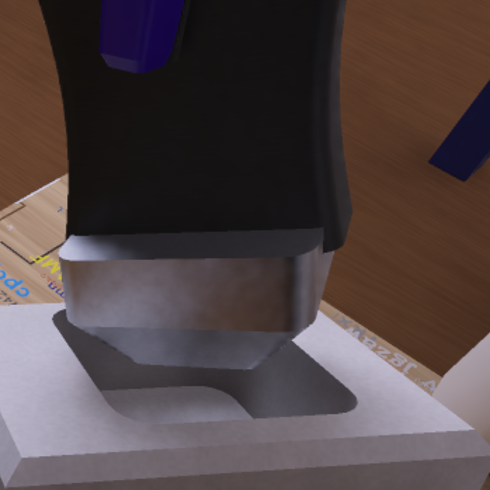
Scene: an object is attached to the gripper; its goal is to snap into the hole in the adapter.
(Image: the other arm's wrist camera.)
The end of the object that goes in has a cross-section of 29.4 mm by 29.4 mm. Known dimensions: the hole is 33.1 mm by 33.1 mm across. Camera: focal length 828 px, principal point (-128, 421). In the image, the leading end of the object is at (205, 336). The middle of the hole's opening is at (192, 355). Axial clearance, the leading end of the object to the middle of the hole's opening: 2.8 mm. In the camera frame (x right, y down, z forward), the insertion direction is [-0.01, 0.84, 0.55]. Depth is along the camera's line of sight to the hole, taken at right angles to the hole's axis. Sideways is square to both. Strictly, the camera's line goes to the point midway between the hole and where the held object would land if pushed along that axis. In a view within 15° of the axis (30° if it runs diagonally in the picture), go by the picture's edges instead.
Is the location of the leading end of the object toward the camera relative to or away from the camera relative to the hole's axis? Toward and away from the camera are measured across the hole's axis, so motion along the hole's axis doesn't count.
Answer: away

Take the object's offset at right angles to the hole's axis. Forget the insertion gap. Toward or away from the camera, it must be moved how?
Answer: Toward the camera

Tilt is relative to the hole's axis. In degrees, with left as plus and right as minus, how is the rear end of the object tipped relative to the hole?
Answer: +13.9°

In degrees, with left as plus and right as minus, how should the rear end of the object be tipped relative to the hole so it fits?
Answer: -13.9°

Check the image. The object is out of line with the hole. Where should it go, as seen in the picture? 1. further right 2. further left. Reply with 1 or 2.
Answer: 2
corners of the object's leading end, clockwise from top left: (160, 307), (280, 309), (259, 370), (129, 363)
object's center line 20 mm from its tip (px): (200, 198)
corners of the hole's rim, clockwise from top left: (43, 308), (245, 300), (375, 411), (123, 426)
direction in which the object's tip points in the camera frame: [0.24, 0.82, 0.52]
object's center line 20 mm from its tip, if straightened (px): (242, 194)
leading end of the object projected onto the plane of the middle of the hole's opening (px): (200, 353)
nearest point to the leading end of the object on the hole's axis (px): (196, 337)
